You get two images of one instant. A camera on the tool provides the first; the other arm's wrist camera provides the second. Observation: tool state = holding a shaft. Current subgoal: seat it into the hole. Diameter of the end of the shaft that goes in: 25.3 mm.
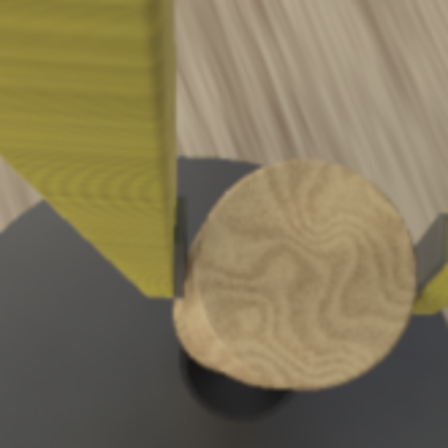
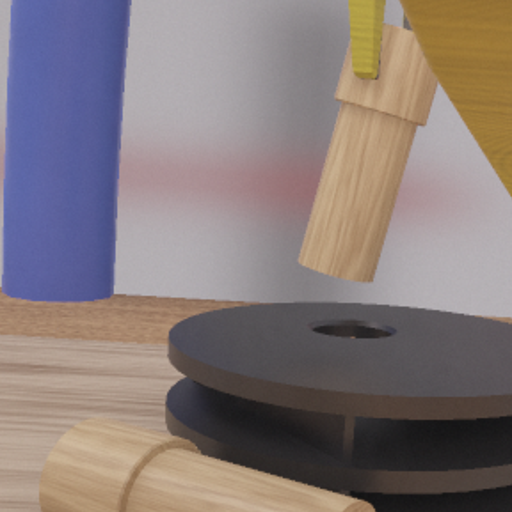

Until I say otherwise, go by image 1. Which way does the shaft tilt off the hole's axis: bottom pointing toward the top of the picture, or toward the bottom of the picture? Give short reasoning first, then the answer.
Bottom at [232, 313]
50 mm back along its center line: [270, 293]
If it were straight, that would be at [248, 236]
The difference has a component of 54.6 px toward the bottom of the picture
At about 5.89 px/mm, that's 54.6 / 5.89 = 9.3 mm
Its top leans asin(9.3 / 50) = 11° that way, so its bottom points toward the top of the picture
Final answer: up

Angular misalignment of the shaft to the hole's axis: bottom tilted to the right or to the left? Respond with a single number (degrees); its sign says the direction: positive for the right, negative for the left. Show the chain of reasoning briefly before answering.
Bottom at [232, 313]
50 mm back along its center line: [270, 293]
If it were straight, that would be at [248, 236]
The difference has a component of 22.6 px to the right
At about 6.06 px/mm, that's 22.6 / 6.06 = 3.7 mm
Its top leans asin(3.7 / 50) = 4° that way, so its bottom points to the left
Final answer: -4

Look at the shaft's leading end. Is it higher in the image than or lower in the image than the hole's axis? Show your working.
Bottom at [232, 313], hole at [242, 358]
Gap along the axis ≈ 19.2 mm
Pushed straight in, it lands at [227, 334]
Its miss has a component of 24.6 px toward the top of the picture
Scale that way ≈ 4.14 px/mm
Offset = 24.6 / 4.14 = 5.9 mm
Final answer: higher

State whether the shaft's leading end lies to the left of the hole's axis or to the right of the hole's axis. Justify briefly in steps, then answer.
Bottom at [232, 313], hole at [242, 358]
Gap along the axis ≈ 19.2 mm
Pushed straight in, it lands at [227, 334]
Its miss has a component of 14.5 px to the left
Scale that way ≈ 4.2 px/mm
Offset = 14.5 / 4.2 = 3.5 mm
Final answer: left
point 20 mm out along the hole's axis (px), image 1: [248, 339]
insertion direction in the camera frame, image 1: [-0.03, 0.17, 0.99]
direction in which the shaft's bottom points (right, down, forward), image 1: [-0.11, -0.02, 0.99]
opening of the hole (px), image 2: [352, 328]
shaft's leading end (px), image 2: [335, 271]
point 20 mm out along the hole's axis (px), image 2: [356, 269]
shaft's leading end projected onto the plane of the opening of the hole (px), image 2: [331, 327]

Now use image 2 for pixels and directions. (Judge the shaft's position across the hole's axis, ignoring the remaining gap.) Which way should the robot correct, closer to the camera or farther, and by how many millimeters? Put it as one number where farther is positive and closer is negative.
+1.1 mm

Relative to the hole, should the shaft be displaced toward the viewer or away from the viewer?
Away from the viewer
